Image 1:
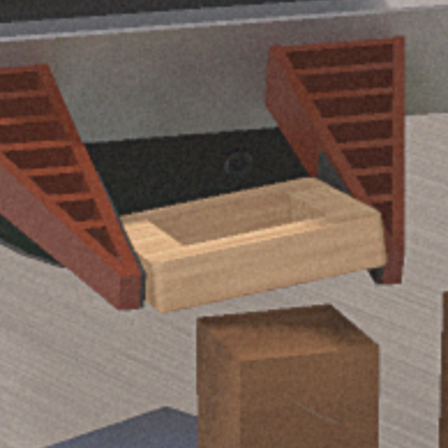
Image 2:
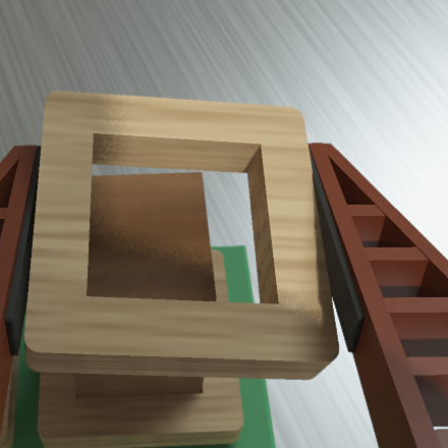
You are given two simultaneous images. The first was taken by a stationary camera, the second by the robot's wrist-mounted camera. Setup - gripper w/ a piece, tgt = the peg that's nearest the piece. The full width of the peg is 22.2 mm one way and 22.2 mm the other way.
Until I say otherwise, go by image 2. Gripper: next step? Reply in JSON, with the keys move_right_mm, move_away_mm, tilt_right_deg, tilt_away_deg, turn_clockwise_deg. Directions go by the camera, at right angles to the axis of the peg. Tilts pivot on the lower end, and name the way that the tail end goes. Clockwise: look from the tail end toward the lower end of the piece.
{"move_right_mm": -5.2, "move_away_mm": 6.6, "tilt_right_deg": -7, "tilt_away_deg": 5, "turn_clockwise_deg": -2}
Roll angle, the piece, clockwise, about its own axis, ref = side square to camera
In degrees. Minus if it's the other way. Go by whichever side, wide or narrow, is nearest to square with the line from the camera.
-18.5
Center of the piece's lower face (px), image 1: (243, 266)
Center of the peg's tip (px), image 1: (286, 331)
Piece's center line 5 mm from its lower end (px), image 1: (238, 235)
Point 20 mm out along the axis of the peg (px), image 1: (287, 206)
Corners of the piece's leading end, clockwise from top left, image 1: (104, 268), (318, 223), (390, 264), (160, 314)
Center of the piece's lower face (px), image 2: (171, 240)
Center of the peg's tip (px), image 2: (134, 233)
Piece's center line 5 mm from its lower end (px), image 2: (177, 224)
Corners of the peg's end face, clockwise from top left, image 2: (62, 176), (202, 171), (216, 298), (58, 304)
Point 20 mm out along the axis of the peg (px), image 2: (132, 150)
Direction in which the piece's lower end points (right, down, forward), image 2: [-0.12, 0.55, 0.83]
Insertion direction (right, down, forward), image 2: [0.01, 0.63, 0.78]
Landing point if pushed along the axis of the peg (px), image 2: (169, 273)
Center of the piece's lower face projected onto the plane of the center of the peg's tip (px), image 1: (243, 321)
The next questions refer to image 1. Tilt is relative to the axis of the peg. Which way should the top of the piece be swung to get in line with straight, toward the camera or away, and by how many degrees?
Toward the camera, 3.3°
